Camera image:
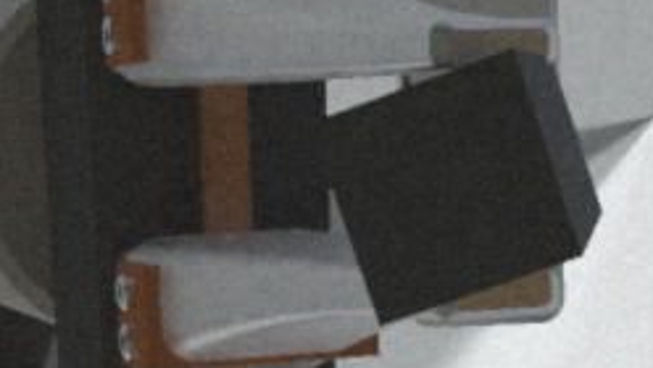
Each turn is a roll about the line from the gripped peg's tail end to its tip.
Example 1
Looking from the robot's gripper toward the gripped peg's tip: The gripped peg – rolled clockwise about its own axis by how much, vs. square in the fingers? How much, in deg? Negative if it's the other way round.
18
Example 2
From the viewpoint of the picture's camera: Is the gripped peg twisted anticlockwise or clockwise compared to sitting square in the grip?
Anticlockwise
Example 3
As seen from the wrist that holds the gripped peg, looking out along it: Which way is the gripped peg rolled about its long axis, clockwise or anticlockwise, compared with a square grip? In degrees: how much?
Clockwise, 18°
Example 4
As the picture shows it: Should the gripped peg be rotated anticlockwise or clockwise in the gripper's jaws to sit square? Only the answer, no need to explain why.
Clockwise
